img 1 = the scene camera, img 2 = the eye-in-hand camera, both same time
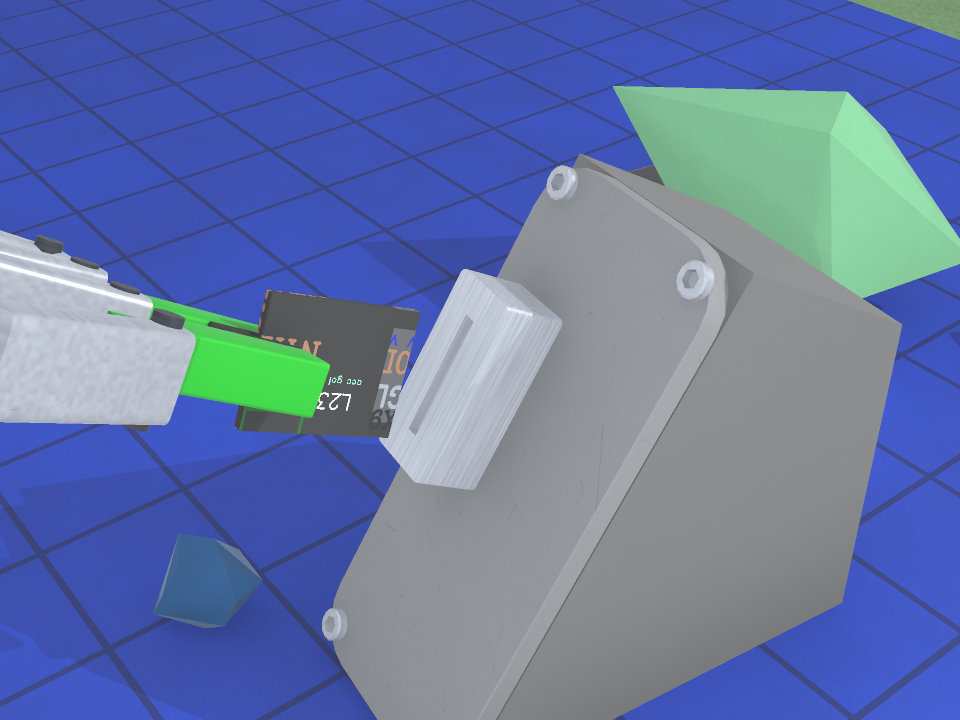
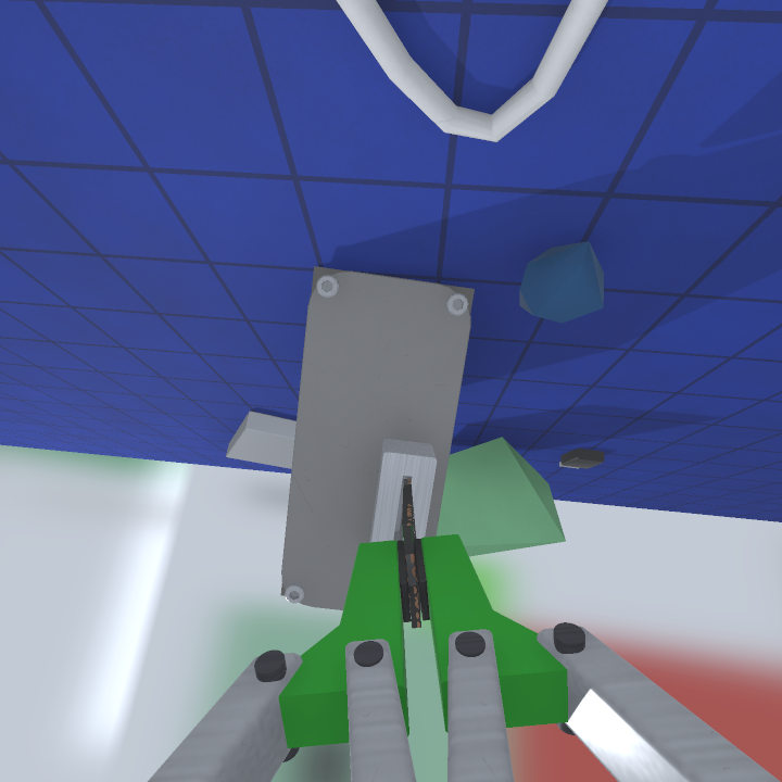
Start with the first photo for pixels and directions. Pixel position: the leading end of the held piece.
(401, 374)
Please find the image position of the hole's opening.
(440, 375)
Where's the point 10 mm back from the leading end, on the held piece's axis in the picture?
(358, 370)
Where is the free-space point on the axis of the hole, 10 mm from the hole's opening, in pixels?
(398, 367)
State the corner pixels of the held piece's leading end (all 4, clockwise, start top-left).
(414, 309), (421, 312), (388, 438), (382, 434)
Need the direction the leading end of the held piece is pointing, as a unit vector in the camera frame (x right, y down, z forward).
[0.73, 0.08, 0.68]
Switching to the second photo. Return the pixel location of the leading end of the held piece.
(410, 519)
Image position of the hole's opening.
(401, 514)
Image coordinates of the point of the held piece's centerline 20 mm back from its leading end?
(411, 551)
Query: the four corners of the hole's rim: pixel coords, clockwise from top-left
(403, 475), (412, 476), (400, 551), (391, 550)
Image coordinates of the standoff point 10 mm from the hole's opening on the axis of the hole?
(403, 530)
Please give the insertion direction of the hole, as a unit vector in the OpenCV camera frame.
[-0.02, -0.19, 0.98]
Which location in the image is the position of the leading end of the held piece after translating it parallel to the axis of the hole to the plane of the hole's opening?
(409, 508)
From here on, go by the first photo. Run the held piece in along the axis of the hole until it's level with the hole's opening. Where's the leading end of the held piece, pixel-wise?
(430, 379)
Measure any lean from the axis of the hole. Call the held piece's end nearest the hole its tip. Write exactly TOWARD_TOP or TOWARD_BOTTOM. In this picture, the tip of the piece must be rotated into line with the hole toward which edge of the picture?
TOWARD_BOTTOM
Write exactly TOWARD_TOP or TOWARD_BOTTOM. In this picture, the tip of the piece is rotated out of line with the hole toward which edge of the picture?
TOWARD_TOP
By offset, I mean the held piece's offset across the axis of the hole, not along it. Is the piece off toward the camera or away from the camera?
away from the camera
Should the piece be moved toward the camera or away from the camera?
toward the camera
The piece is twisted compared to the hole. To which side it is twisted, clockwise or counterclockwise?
Counterclockwise
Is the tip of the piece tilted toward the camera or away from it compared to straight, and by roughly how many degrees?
Away from the camera, 2°
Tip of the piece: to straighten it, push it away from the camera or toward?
Toward
